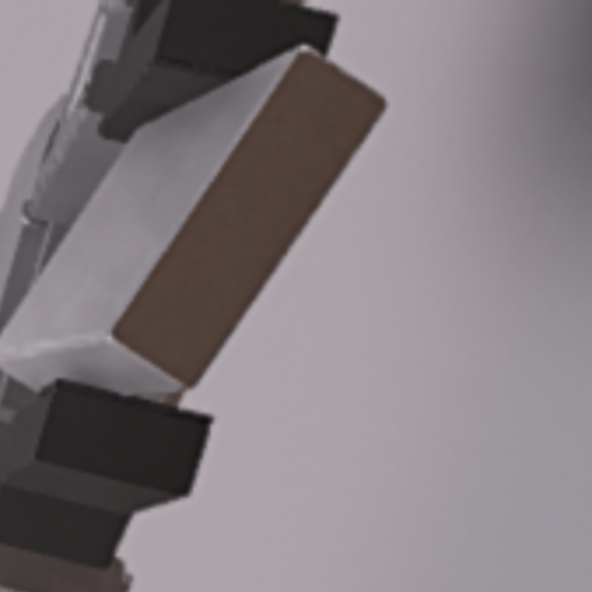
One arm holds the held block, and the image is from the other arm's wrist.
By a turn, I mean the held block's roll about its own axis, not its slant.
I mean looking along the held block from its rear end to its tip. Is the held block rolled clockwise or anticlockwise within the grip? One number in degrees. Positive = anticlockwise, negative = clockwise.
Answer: +18
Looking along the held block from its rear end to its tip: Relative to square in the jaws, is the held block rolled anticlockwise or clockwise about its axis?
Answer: anticlockwise
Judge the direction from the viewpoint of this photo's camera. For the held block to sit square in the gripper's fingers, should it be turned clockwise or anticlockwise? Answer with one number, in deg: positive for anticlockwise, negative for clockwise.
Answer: +18
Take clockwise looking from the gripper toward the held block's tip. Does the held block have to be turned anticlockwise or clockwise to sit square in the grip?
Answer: clockwise
